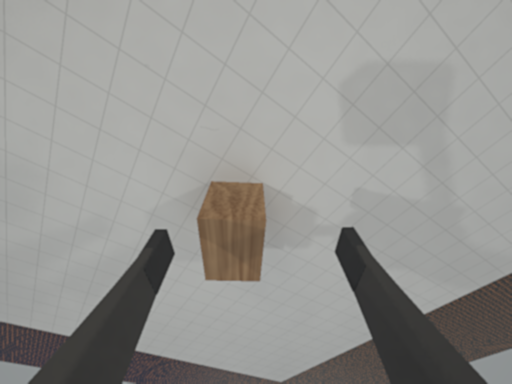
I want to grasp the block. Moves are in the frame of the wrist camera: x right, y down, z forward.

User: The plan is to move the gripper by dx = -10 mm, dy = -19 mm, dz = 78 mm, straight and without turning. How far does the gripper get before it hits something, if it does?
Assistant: About 75 mm

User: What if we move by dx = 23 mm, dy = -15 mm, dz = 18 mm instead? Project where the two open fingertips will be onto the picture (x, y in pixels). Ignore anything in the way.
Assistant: (221, 210) and (362, 208)

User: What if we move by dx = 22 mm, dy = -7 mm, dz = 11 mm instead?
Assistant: (216, 226) and (366, 224)

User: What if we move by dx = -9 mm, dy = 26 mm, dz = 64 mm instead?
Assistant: (193, 252) and (295, 251)
